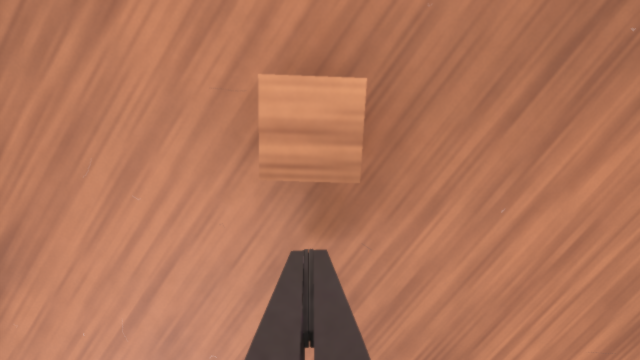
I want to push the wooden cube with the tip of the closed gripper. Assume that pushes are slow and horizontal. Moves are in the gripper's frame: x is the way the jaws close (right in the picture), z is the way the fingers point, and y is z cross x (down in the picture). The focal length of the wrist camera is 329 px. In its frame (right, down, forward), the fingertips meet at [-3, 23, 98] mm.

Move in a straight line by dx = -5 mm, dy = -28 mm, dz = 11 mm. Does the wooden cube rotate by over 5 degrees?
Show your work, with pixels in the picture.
The push goes from [309, 256] to [288, 156].
In the picture, it goes mostly up.
The center of mass is at [311, 126].
The push's line passes left of the center of mass.
Pushing up, left of the center of mass, turns it clockwise.
Answer: Yes.
